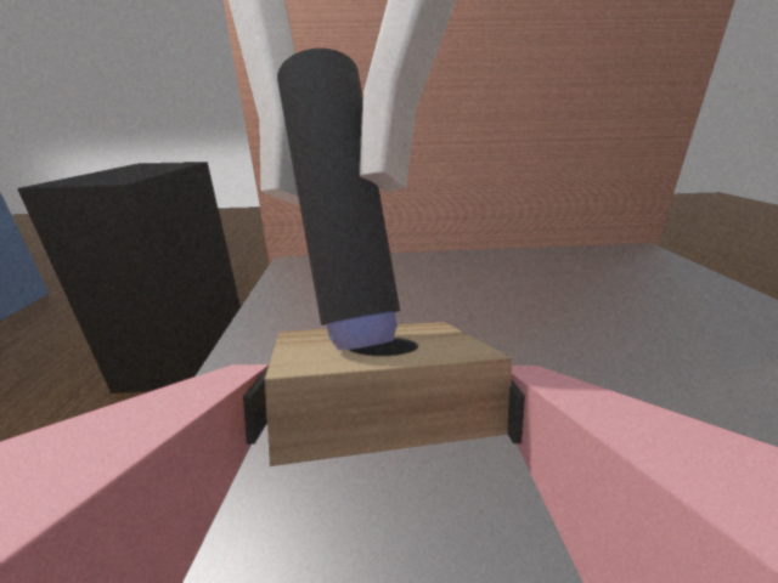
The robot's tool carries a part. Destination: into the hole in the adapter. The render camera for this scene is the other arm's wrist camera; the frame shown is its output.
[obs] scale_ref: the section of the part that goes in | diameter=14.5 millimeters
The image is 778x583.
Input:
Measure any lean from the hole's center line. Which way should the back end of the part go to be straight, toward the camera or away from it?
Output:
Toward the camera, by 13°.

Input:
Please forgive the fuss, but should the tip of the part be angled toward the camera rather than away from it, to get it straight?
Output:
No

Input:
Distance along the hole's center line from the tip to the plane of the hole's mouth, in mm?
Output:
1.7 mm

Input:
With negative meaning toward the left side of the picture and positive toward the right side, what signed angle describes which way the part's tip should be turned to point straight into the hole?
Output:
-10°

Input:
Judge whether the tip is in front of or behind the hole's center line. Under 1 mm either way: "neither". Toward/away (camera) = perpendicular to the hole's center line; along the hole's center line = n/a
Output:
In front

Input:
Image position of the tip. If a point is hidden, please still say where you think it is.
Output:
(365, 345)

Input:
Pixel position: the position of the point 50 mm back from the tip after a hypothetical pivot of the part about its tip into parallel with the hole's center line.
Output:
(362, 89)

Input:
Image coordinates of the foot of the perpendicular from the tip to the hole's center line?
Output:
(382, 338)

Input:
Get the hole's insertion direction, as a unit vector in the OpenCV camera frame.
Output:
[0.01, 0.99, 0.12]

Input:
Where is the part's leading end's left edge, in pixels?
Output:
(338, 350)

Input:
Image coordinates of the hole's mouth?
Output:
(382, 345)

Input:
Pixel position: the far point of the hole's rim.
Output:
(382, 337)

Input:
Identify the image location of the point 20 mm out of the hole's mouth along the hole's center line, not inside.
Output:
(382, 256)

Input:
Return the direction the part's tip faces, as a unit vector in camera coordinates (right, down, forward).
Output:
[0.18, 0.98, -0.09]

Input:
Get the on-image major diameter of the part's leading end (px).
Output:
56 px

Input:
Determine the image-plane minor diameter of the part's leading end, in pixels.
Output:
3 px

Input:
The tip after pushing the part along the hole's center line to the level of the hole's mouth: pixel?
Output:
(366, 353)
